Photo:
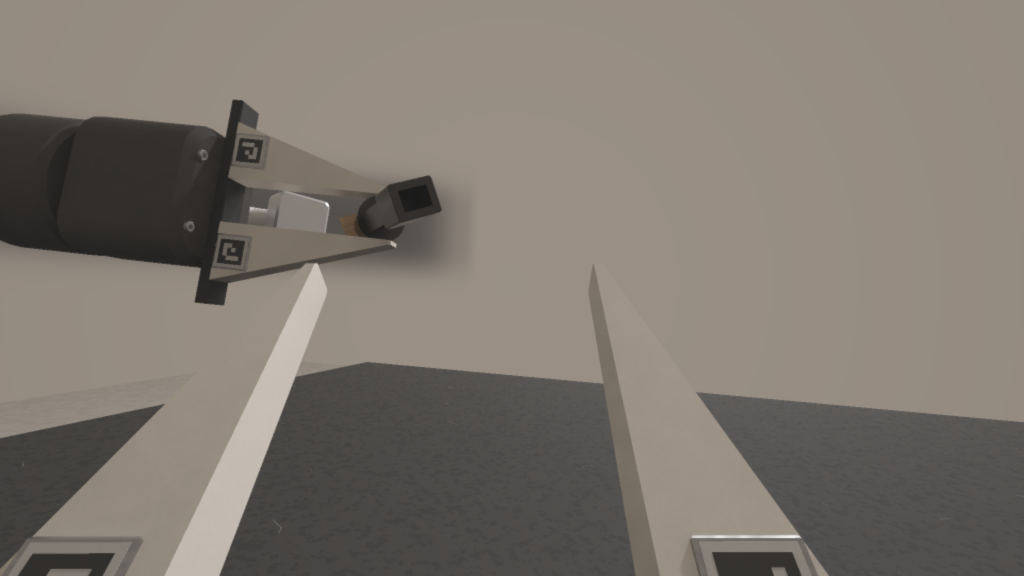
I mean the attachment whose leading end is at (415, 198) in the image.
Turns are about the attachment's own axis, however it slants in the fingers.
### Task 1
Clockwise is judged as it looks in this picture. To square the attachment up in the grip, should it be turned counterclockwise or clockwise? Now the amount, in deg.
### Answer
clockwise, 27 degrees
